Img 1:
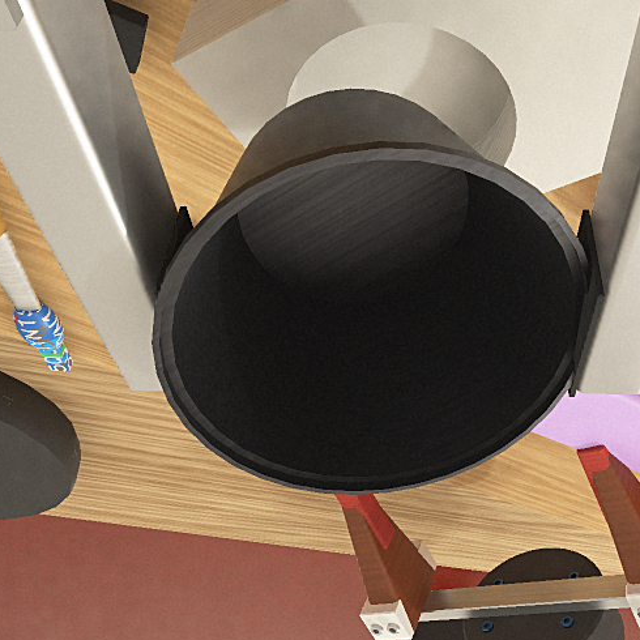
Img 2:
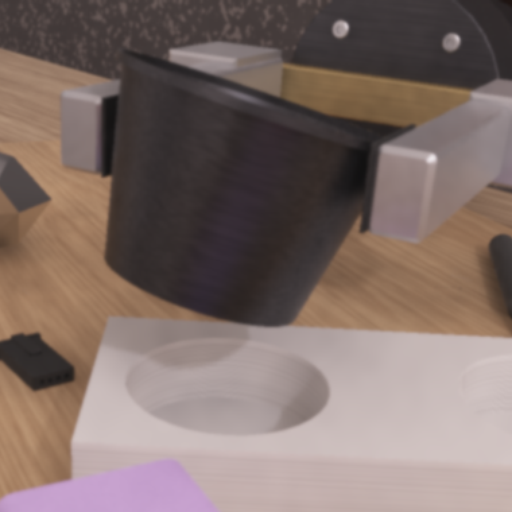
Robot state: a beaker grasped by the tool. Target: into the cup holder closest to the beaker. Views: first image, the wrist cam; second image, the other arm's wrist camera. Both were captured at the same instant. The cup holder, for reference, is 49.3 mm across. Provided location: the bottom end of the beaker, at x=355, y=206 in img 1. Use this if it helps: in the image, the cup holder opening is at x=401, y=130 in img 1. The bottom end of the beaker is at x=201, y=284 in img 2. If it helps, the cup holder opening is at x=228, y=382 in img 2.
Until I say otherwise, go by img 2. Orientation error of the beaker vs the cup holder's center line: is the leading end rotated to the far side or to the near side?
near side

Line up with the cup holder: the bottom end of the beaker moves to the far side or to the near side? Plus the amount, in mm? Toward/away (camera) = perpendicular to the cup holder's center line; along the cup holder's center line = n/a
4 mm to the near side

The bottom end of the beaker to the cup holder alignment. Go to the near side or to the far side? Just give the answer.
near side

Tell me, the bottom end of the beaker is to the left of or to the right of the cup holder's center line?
left

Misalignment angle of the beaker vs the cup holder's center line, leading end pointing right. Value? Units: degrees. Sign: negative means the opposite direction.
-15

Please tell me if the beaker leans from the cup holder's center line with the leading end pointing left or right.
left
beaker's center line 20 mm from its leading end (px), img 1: x=366, y=263
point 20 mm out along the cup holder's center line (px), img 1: x=399, y=194
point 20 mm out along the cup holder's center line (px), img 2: x=233, y=306
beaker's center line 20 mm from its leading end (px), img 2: x=228, y=204
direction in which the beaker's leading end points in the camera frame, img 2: [-0.31, 0.90, 0.29]
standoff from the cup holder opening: 23 mm
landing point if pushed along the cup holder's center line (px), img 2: x=196, y=373
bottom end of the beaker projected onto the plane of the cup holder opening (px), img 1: x=362, y=131

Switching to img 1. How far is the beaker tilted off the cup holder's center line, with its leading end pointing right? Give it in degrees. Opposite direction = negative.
-9

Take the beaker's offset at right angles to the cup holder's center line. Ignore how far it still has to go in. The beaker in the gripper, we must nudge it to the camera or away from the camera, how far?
To the camera, 1 mm.
